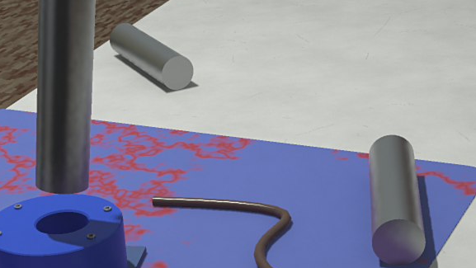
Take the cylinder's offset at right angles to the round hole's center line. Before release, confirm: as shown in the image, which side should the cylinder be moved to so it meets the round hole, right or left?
Left
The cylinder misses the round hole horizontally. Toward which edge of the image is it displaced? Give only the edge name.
right
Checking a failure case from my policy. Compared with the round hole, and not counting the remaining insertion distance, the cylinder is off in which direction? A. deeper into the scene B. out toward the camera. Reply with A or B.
B
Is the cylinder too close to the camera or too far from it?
Too close
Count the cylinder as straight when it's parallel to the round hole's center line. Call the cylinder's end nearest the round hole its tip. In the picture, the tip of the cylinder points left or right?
left
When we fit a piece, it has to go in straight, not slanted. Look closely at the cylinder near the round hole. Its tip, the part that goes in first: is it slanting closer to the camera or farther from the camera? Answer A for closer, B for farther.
A
